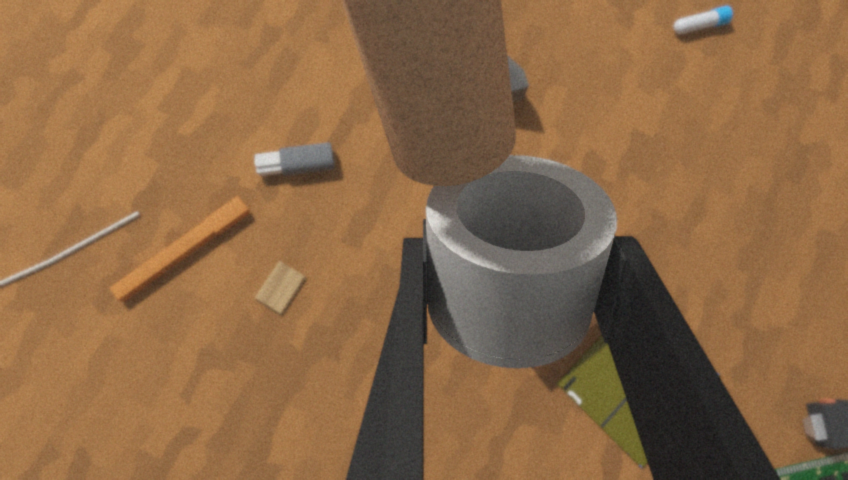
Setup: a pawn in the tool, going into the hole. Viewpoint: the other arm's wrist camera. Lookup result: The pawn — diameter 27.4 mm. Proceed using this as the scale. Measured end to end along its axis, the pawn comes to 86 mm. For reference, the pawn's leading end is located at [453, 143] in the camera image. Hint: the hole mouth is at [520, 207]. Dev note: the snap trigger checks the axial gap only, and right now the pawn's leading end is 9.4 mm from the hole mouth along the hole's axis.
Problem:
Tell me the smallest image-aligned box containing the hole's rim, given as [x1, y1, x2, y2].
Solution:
[456, 171, 584, 250]
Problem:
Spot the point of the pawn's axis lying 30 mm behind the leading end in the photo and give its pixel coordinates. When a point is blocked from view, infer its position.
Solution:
[426, 19]
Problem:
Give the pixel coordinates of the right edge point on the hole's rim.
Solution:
[584, 212]
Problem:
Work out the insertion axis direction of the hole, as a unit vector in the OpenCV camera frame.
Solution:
[0.01, 0.75, 0.67]
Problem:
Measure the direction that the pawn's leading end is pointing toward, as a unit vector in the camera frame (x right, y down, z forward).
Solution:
[0.20, 0.63, 0.75]
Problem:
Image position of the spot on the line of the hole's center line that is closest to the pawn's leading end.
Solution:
[524, 172]
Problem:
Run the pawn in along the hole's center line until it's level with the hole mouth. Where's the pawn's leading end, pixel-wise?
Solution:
[452, 178]
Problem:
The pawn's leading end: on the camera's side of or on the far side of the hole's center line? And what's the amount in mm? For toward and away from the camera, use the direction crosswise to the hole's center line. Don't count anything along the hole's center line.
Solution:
Far side, 9 mm
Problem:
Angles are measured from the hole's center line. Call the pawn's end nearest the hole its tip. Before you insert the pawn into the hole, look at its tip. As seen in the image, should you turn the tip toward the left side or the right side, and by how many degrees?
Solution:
The left side, 10 degrees
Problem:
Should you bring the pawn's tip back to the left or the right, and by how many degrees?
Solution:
The left, 10°
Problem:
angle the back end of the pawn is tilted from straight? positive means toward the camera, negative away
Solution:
+9°
